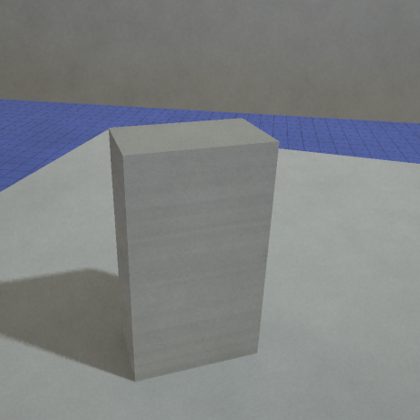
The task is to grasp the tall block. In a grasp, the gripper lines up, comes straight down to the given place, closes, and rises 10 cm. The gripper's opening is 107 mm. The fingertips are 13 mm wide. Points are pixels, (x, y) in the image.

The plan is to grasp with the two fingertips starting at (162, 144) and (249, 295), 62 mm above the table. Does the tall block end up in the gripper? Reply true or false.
true
